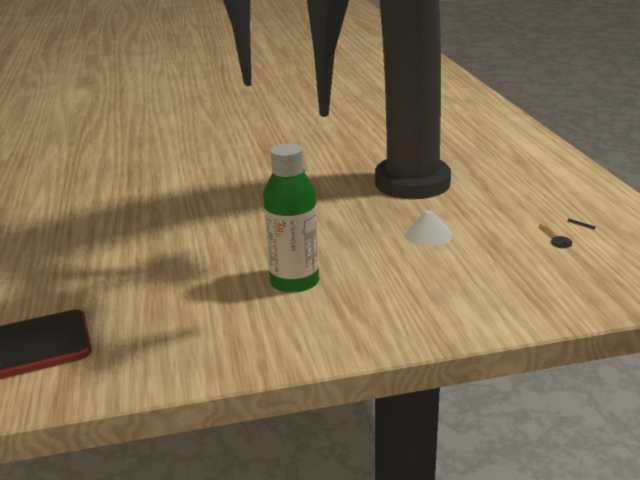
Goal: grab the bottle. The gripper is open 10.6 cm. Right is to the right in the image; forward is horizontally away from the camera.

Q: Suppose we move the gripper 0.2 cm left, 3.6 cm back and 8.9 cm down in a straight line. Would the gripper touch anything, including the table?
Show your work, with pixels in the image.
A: Path of the gripper's tip: (283, 99) to (285, 213)
Height above the table: 17.7 cm to 8.8 cm
Nothing is in the way.
Answer: No
